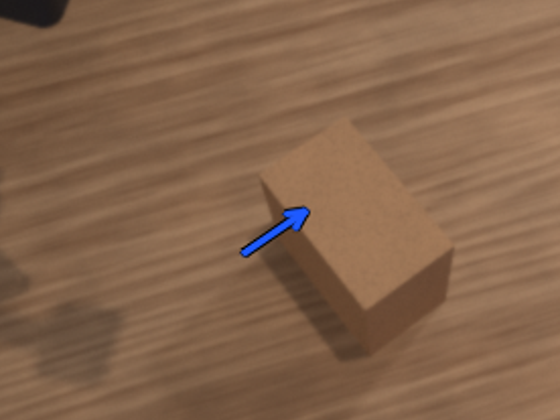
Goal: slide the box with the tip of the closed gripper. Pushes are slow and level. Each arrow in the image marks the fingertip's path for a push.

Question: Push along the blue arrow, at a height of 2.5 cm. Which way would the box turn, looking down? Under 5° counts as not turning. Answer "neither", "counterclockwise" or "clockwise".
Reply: clockwise
